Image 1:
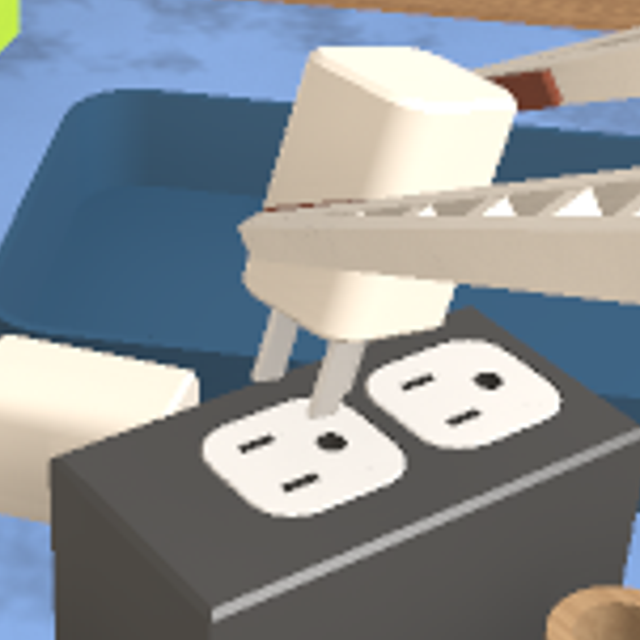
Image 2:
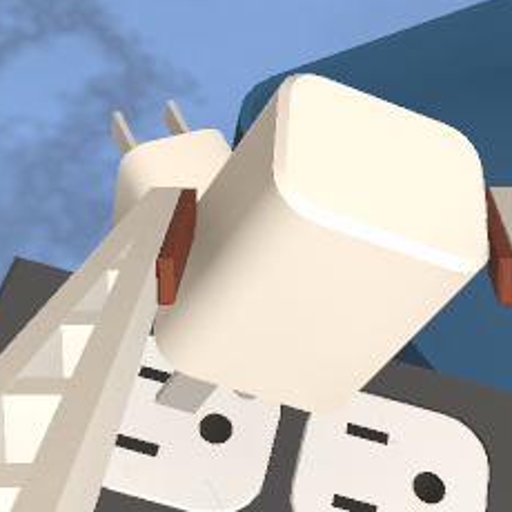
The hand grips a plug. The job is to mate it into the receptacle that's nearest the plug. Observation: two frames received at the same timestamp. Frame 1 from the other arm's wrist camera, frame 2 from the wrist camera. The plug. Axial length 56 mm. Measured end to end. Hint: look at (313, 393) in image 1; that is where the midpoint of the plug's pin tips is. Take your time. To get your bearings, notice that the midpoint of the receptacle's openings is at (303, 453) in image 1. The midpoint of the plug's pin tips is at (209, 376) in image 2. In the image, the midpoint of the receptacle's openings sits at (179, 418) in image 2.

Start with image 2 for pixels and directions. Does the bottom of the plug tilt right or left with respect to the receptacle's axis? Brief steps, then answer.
Bottom at (209, 376)
50 mm back along its center line: (365, 191)
If it were straight, that would be at (258, 151)
The difference has a component of 112.8 px right
At about 7.67 px/mm, that's 112.8 / 7.67 = 14.7 mm
Its back end leans asin(14.7 / 50) = 17° that way, so its bottom points left
=> Left
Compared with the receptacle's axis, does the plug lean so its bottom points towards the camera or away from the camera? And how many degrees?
1° away
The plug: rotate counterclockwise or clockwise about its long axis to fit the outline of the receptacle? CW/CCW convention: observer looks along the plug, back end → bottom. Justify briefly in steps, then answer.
Across its bottom, its midline runs from (160, 361) to (257, 390)
Matched to the receptacle, that would run from (162, 353) to (256, 399)
So it's rolled about 10° counterclockwise
=> Clockwise
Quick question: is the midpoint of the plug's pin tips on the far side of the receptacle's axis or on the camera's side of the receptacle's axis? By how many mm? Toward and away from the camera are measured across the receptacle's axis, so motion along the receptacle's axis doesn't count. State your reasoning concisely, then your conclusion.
Image 2: bottom at (209, 376), receptacle at (179, 418)
Image 1: bottom at (313, 393), receptacle at (303, 453)
Let g be the gap along the axis, d the offset away from image 2's camera, and s the offset to the right in image 2
s ≈ 3.2 mm
In image 2 it looks 6.7 mm out along the axis: 0.54 g + 0.84 d - 0.01 s = 6.7
In image 1 it looks 10.0 mm out along the axis: 0.81 g + 0.43 d + 0.4 s = 10.0
Solving: g = 9.9 mm, d = 1.7 mm
=> 1.7 mm to the far side
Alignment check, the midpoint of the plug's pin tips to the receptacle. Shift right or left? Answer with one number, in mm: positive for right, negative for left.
-3.2
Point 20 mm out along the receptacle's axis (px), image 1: (309, 353)
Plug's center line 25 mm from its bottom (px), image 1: (357, 256)
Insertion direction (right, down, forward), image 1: [-0.03, 0.80, 0.60]
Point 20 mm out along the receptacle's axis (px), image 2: (195, 342)
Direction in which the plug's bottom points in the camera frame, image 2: [-0.47, 0.67, 0.58]
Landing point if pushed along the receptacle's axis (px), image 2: (201, 412)
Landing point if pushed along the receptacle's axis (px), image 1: (310, 441)
